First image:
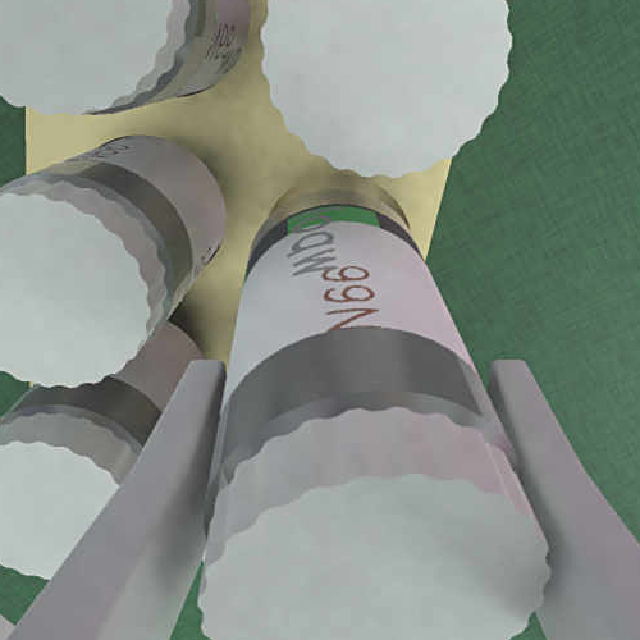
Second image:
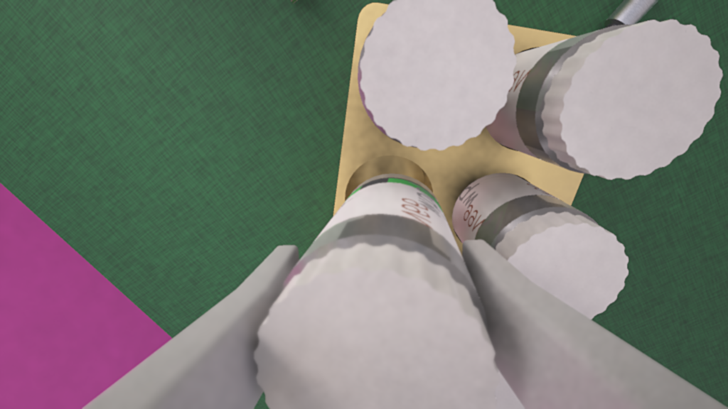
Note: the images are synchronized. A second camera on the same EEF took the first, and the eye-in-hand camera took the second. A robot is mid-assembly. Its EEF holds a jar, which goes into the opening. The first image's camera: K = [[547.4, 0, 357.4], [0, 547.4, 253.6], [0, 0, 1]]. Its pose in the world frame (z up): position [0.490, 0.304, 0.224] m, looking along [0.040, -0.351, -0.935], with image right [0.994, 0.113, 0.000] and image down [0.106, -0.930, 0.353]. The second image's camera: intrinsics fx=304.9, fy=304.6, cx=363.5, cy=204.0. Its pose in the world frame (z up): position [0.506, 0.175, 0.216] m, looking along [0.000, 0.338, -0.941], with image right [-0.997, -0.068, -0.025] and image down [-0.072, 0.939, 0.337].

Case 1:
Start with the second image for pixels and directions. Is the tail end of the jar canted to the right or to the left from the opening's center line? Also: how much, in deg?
Left, 5°
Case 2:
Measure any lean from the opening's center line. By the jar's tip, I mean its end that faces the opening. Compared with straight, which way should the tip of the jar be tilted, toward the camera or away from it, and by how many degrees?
Toward the camera, 6°
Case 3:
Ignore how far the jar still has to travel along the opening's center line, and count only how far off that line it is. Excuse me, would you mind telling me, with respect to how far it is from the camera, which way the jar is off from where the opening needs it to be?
Too far from the camera
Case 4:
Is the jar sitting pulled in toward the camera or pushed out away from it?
Pushed out away from the camera, 3.4 mm.
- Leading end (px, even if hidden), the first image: (333, 267)
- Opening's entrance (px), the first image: (337, 246)
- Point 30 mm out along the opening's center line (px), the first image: (334, 279)
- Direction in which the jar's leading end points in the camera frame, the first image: [-0.10, -0.43, 0.90]
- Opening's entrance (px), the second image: (388, 199)
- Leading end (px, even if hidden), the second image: (392, 222)
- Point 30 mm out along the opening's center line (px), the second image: (391, 217)
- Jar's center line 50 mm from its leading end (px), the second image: (386, 262)
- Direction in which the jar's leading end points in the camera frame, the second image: [0.13, -0.25, 0.96]
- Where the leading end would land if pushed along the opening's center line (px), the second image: (389, 204)
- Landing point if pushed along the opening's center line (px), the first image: (336, 238)
